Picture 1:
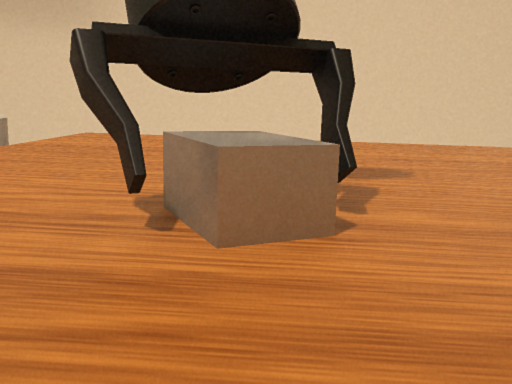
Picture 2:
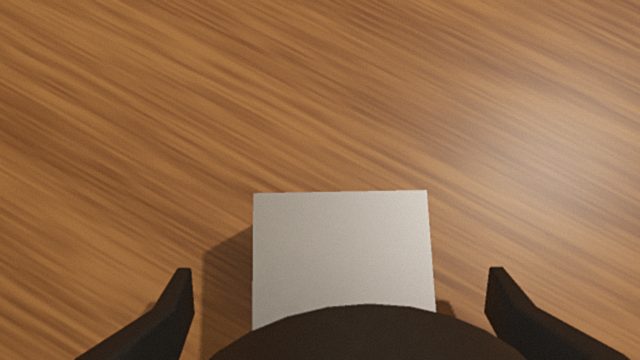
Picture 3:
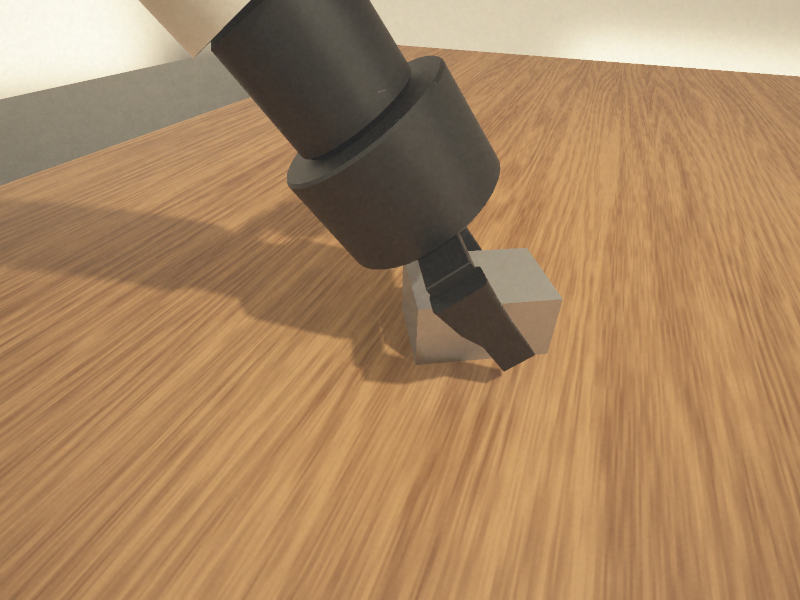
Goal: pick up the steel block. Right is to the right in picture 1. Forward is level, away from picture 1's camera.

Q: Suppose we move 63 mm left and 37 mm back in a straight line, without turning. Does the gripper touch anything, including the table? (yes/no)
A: yes
